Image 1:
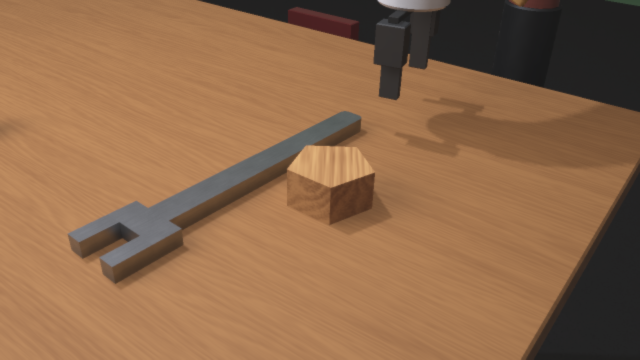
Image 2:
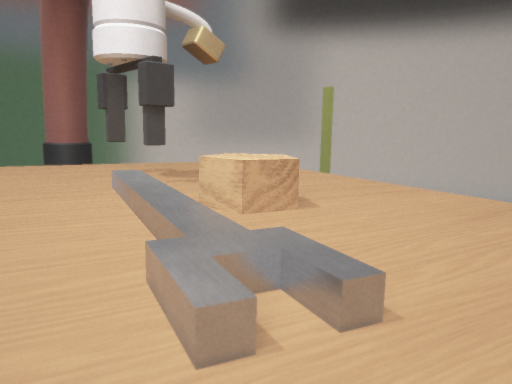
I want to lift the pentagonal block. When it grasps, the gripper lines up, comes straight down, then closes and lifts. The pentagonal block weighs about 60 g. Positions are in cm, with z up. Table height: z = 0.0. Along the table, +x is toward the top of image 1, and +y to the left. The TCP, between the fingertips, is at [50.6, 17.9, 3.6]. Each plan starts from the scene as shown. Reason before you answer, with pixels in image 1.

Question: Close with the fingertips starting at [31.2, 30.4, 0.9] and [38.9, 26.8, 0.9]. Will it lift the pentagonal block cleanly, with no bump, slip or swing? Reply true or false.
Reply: Open fingertips: [268, 207] and [316, 158]
Their height above the table: 0.9 cm
Way in: clear.
The fingers overlap it by 2.5 cm from their tips.
Width at the pads: 4.4 cm
Once gripped, the pads press on it about 20° from head-on.
Weight: about 60 g
Center of mass: [330, 181], 2.8 cm horizontally from the middle of where it's gripped
The pads can hold that.
Answer: true

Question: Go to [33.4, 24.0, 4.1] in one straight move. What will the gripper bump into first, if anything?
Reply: Path of the gripper's tip: [404, 81] to [353, 157]
Height above the table: 3.6 cm to 4.1 cm
Nothing is in the way.
Answer: Nothing
